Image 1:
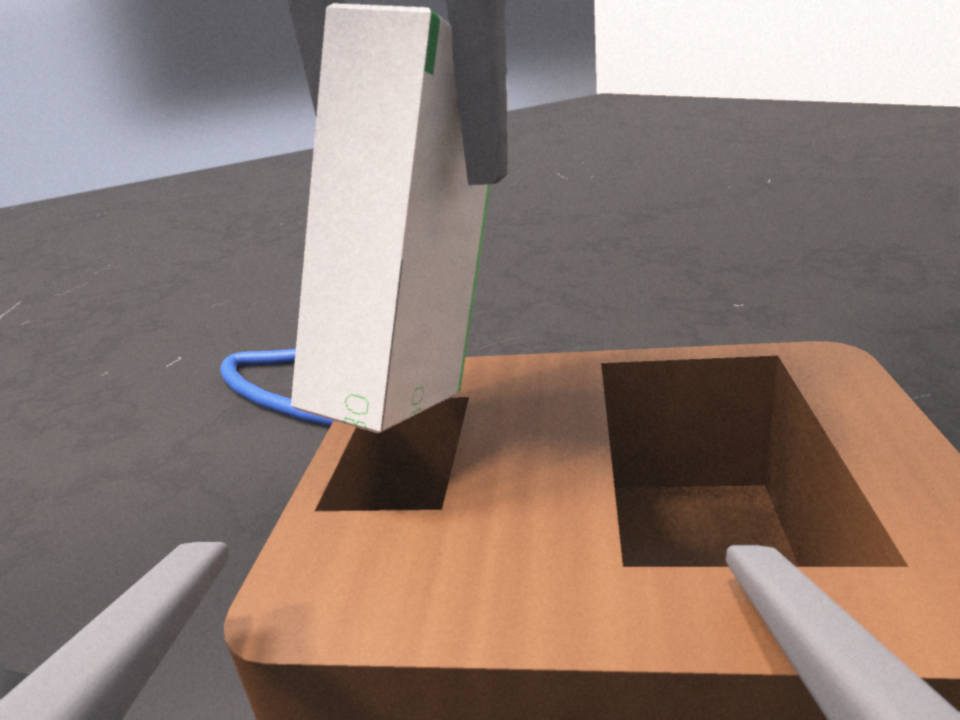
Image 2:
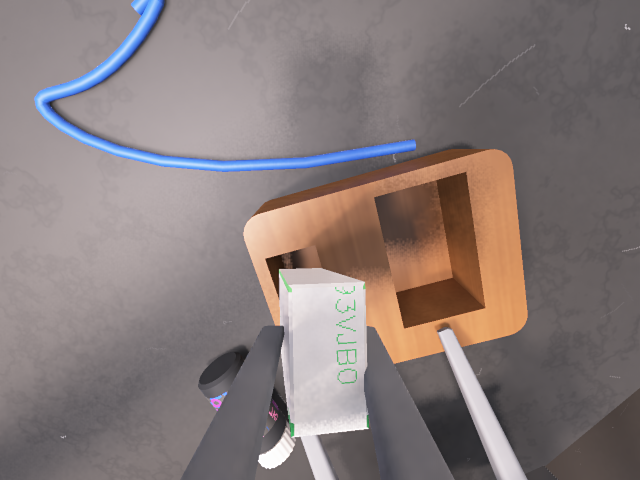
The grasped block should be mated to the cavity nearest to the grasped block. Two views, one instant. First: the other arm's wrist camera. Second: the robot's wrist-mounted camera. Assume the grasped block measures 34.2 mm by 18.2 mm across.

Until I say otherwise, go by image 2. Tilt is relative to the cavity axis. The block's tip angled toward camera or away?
away
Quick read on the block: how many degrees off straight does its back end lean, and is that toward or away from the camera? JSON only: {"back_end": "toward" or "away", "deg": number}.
{"back_end": "toward", "deg": 19}
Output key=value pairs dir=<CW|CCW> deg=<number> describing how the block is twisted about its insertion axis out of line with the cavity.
dir=CW deg=16
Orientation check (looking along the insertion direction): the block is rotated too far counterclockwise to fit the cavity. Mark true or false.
False
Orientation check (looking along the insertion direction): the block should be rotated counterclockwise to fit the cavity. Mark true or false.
True
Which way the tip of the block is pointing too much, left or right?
It points too much to the left.
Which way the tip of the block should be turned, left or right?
It should be turned to the right.
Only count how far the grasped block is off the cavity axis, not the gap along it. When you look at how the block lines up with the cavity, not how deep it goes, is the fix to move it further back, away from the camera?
No
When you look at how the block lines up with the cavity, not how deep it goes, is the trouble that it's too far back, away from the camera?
Yes
